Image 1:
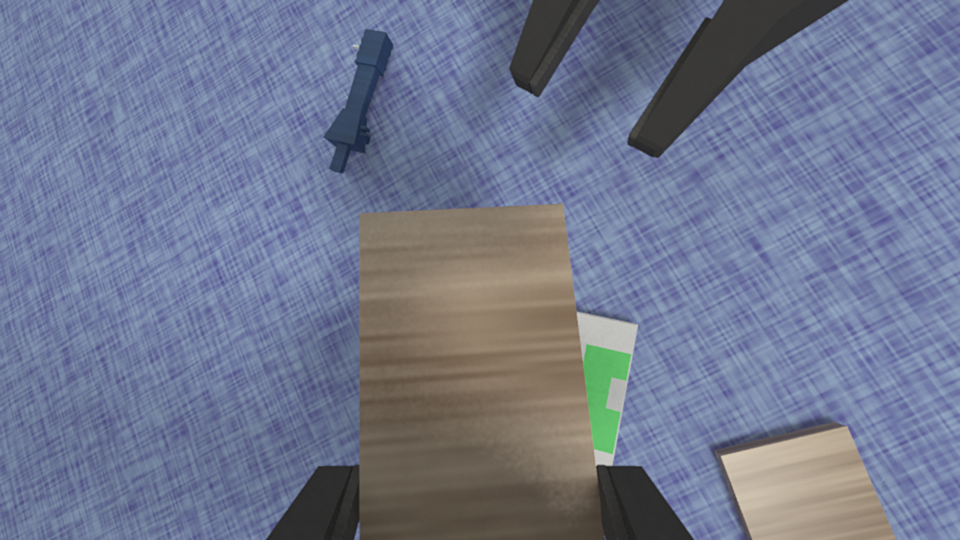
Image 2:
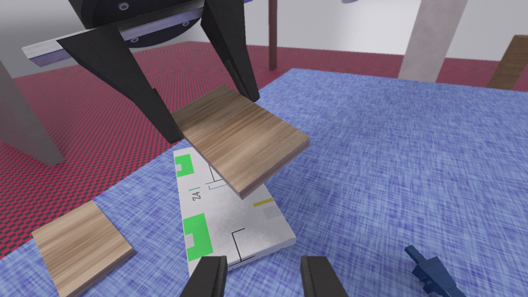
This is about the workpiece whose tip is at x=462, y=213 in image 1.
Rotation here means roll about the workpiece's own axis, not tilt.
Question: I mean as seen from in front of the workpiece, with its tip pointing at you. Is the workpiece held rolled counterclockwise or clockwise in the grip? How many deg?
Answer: counterclockwise, 2.5°
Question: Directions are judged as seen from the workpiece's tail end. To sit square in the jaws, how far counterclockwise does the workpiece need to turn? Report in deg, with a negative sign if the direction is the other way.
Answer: 2.5
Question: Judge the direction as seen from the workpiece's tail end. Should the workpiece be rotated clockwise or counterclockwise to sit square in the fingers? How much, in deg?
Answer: counterclockwise, 2.5°
